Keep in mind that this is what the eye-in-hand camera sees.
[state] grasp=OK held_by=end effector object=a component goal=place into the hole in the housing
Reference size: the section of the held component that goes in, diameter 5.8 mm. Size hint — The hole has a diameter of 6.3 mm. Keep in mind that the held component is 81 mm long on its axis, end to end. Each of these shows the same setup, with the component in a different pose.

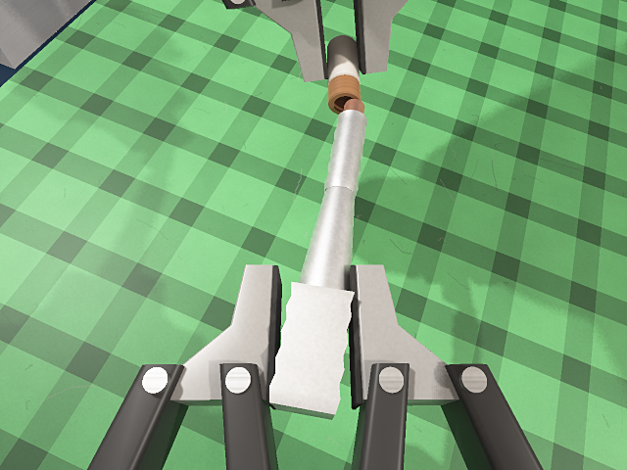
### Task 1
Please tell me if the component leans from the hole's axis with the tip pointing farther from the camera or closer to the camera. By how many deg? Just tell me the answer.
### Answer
1.3° farther
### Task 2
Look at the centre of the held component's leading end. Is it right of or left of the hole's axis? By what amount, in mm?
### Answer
3 mm right
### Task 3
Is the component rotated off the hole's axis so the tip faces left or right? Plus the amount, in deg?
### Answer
9.7° right

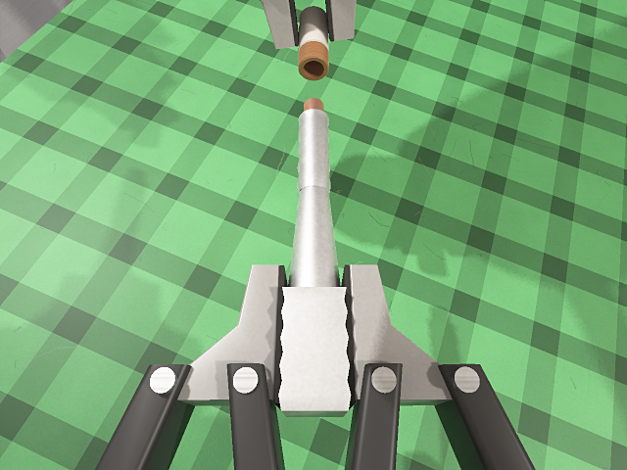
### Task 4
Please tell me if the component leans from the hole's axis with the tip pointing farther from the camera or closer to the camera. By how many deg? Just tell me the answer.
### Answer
0.4° farther
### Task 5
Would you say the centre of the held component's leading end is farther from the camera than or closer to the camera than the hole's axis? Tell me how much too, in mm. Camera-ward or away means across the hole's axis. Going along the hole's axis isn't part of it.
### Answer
0 mm
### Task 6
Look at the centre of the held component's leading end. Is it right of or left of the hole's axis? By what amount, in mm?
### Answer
0 mm
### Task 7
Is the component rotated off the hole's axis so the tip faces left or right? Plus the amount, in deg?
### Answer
0.0°

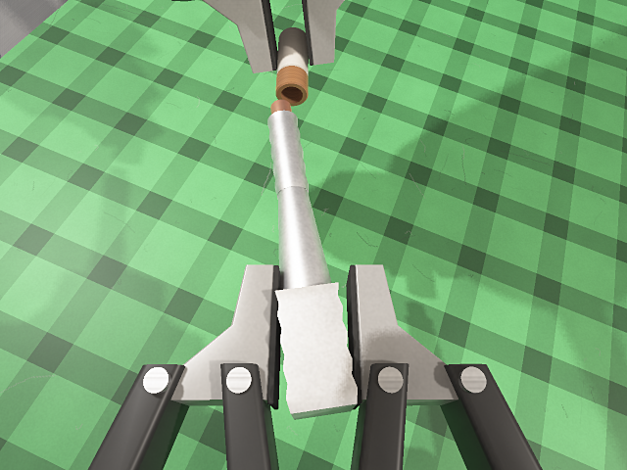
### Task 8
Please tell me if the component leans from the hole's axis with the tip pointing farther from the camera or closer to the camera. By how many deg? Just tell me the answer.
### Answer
1.4° farther
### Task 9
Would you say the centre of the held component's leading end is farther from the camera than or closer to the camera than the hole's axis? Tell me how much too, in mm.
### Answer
1 mm farther
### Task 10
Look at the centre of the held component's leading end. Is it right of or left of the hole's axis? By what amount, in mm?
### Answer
3 mm left
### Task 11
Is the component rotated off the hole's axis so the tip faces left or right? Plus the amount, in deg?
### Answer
7.8° left

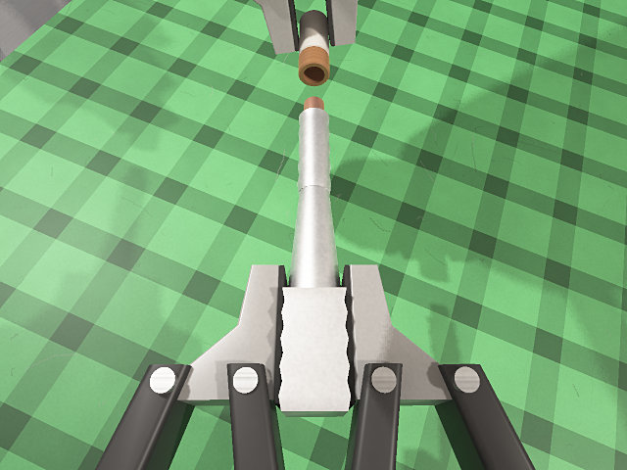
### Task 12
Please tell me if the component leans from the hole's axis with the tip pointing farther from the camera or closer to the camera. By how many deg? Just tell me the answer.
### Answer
0.0°
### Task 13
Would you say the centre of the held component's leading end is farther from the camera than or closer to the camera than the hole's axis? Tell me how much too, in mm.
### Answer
0 mm
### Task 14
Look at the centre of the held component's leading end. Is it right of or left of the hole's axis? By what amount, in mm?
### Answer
0 mm
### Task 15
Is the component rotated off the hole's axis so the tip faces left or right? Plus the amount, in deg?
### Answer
0.0°

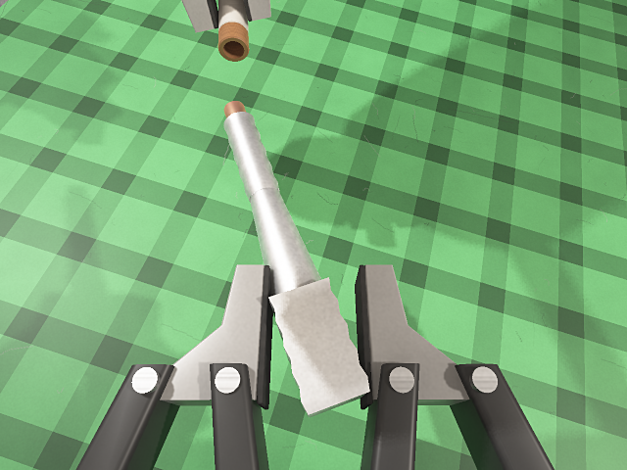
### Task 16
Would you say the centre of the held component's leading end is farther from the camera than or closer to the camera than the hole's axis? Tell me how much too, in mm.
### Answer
1 mm closer
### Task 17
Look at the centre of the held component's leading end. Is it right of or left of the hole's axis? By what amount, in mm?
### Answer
0 mm
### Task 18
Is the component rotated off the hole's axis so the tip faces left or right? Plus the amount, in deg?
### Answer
13.8° left

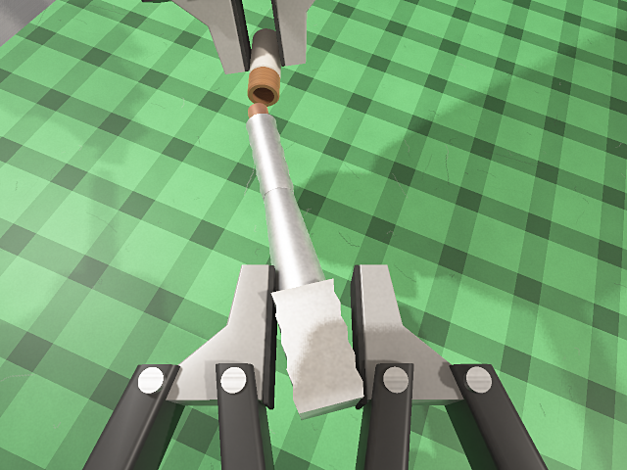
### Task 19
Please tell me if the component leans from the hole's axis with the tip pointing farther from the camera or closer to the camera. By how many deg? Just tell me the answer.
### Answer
3.5° farther
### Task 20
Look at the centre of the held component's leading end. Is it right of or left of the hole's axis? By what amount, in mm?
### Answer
1 mm left
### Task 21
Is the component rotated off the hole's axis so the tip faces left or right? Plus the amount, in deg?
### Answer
13.2° left

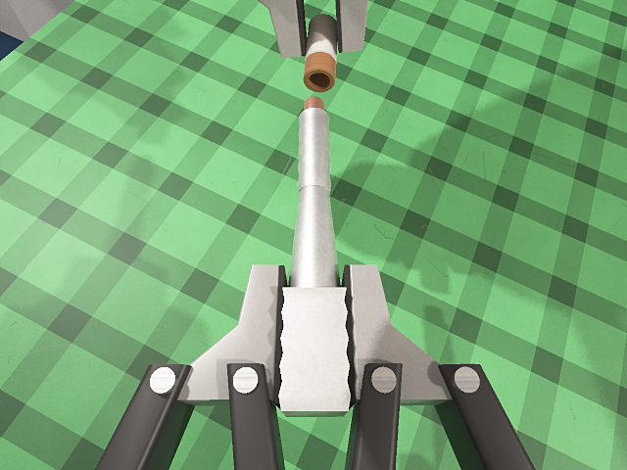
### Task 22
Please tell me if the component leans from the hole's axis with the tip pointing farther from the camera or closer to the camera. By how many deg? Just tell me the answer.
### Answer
1.1° farther
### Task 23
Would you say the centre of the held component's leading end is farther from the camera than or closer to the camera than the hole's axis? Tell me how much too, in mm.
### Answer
1 mm farther
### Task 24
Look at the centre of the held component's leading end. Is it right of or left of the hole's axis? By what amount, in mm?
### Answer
1 mm left
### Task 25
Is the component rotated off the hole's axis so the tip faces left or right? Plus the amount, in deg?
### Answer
3.5° left

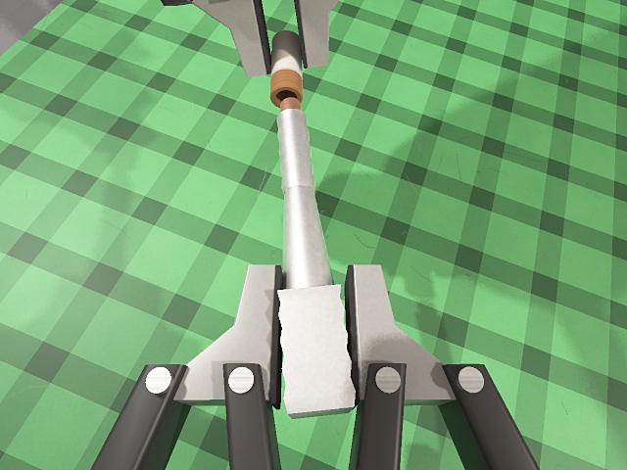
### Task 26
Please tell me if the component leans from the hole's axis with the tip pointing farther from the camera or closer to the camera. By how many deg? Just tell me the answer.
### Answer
0.3° farther
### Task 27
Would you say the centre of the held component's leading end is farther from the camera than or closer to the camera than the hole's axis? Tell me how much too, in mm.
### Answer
0 mm
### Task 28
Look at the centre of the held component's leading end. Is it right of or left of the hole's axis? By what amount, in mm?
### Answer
1 mm right
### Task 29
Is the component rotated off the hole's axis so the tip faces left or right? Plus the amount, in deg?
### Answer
4.3° left
